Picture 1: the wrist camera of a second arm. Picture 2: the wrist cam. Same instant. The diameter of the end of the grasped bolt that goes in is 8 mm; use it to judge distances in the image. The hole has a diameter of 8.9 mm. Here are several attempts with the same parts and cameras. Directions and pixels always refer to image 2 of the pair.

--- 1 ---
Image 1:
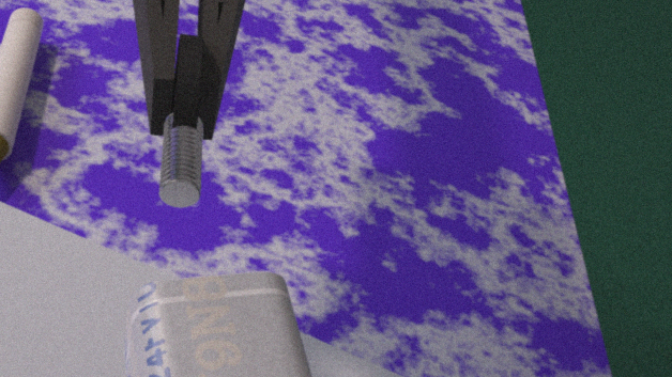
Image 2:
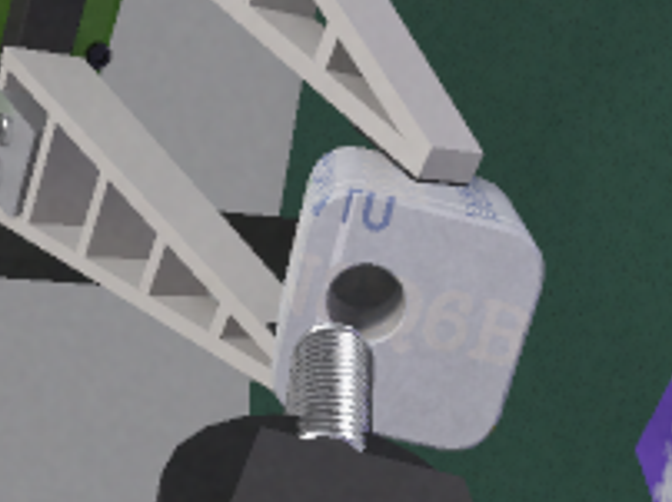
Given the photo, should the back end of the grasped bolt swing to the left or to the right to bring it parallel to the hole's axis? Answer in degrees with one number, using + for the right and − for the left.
2.8
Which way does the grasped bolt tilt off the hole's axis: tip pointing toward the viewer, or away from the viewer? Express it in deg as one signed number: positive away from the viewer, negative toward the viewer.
-10.7
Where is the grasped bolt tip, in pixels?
(333, 357)

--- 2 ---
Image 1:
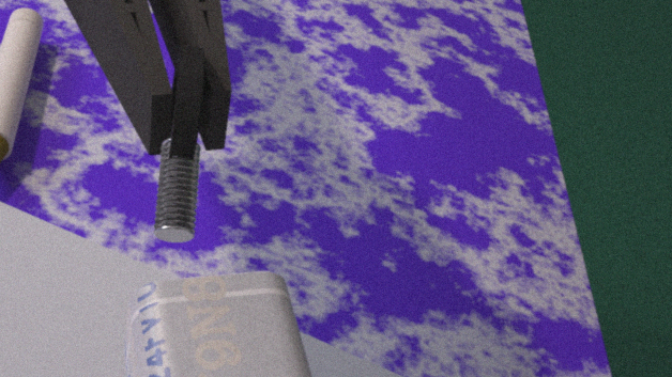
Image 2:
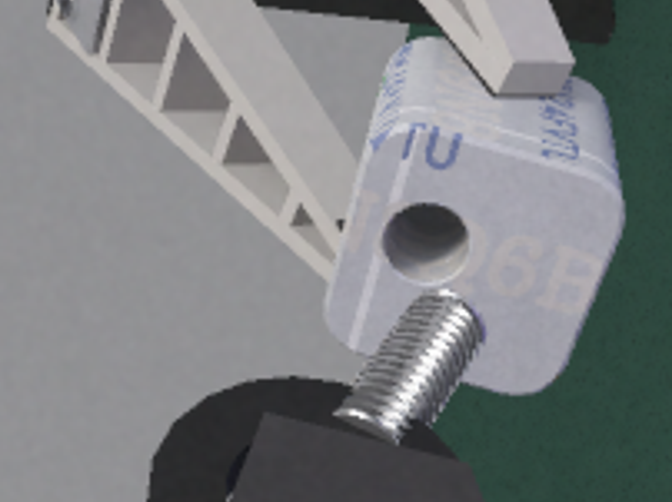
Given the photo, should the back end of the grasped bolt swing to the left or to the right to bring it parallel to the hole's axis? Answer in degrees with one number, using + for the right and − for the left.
19.2
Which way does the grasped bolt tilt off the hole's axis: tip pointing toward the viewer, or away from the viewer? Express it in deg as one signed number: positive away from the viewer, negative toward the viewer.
-7.7
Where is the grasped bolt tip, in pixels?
(448, 323)

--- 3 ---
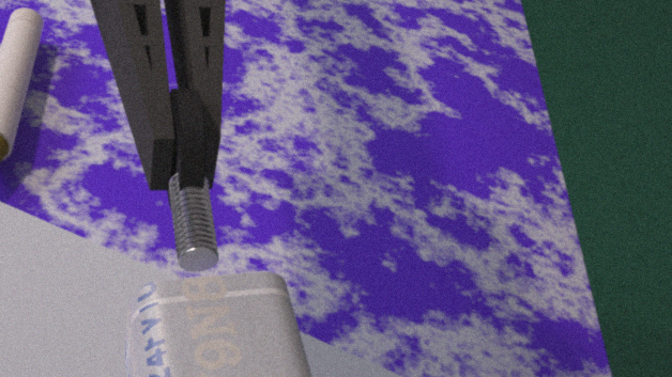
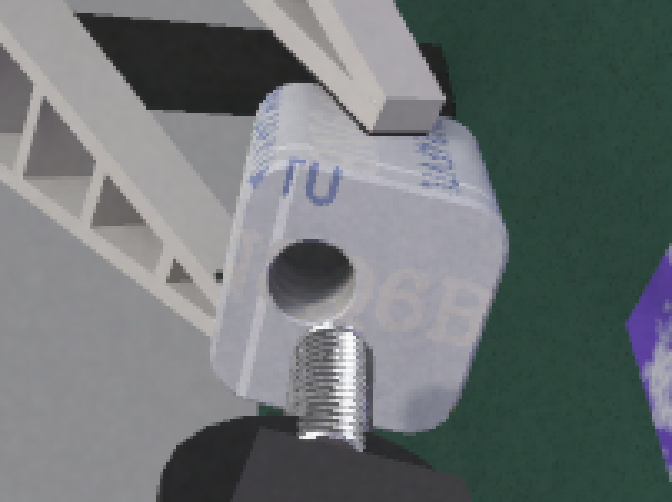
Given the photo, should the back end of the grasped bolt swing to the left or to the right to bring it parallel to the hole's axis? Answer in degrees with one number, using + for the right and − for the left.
2.5
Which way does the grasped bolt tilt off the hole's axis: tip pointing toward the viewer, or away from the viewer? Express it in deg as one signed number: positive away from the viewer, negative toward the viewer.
-2.6
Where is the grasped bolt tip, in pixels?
(333, 357)

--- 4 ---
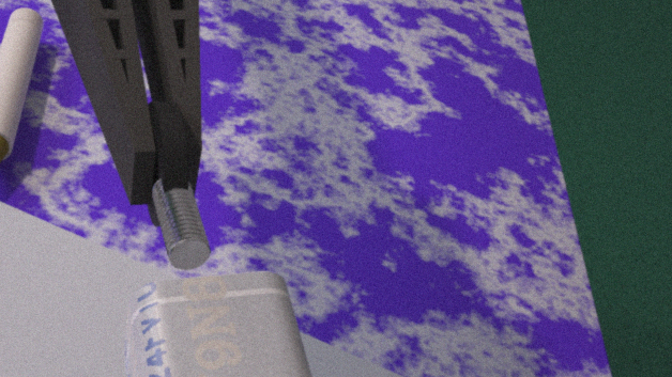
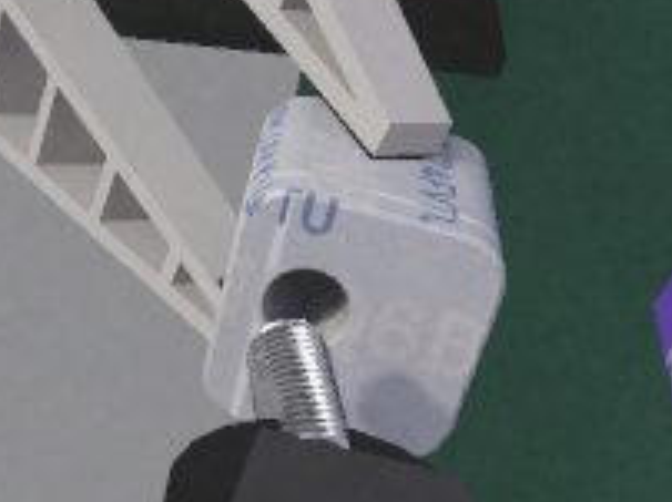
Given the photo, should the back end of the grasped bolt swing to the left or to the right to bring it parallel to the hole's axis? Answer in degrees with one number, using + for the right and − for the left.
-10.3
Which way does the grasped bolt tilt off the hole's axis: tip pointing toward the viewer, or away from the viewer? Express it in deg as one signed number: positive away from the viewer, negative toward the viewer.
-0.5
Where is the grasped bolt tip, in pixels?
(286, 352)

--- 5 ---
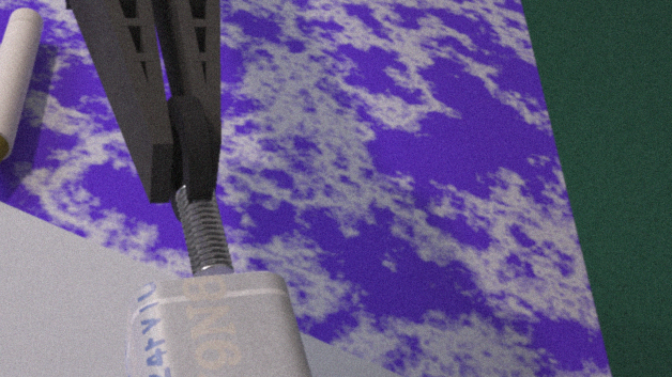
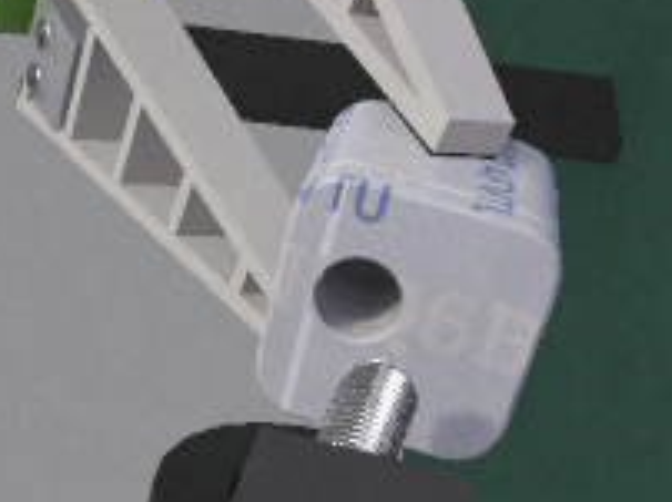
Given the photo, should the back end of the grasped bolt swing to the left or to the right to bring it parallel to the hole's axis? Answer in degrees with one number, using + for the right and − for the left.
6.2
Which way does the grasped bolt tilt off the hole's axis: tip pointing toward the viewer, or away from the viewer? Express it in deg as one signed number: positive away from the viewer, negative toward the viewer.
2.6
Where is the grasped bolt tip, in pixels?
(380, 394)

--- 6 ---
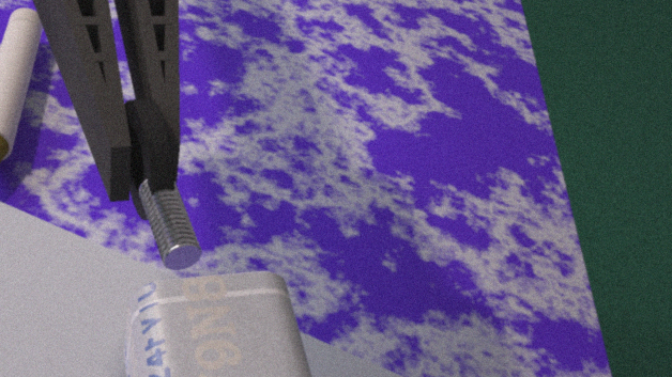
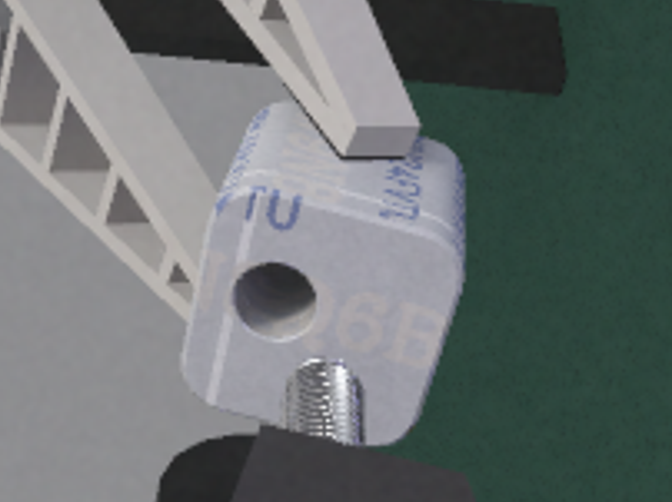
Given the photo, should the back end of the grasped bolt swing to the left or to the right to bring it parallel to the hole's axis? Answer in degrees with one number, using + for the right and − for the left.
-2.8
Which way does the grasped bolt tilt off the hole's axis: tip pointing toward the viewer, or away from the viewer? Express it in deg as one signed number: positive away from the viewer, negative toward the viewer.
6.7
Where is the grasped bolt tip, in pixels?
(323, 392)
